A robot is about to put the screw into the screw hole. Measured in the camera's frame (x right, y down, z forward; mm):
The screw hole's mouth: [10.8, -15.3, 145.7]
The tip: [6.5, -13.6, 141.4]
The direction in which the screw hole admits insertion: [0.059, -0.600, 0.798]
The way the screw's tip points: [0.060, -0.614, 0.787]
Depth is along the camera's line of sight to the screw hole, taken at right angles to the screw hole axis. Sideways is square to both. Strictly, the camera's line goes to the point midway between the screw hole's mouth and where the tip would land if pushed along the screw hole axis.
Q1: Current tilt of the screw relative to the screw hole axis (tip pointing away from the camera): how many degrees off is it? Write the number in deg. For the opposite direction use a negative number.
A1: -1
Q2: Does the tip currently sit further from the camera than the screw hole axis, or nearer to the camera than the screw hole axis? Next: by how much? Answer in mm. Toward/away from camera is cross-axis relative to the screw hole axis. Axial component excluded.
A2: 1 mm nearer
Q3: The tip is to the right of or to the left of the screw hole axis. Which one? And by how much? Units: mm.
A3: 4 mm left
